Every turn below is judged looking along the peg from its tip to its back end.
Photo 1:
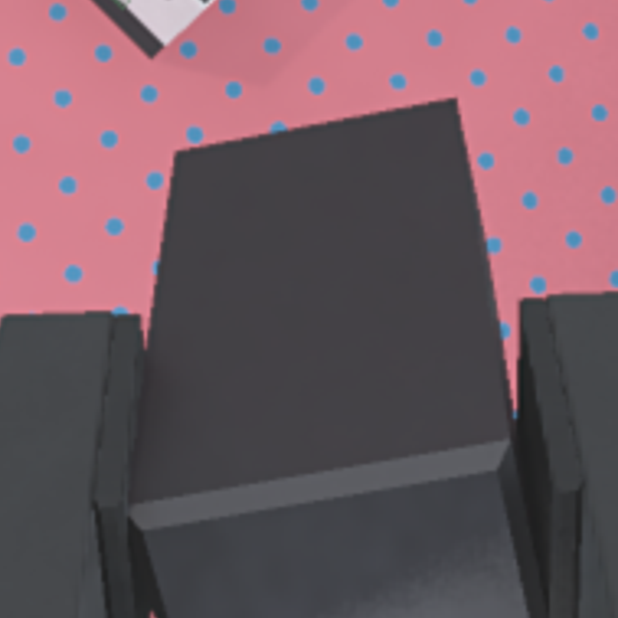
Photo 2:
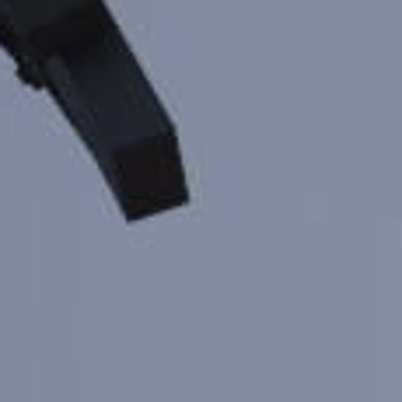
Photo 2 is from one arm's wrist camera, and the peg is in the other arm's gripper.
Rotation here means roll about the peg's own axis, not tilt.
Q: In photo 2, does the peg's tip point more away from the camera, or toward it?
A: Toward
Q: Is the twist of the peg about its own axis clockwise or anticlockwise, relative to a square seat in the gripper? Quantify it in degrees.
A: Clockwise, 10°
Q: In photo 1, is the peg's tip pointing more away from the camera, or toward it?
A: Away
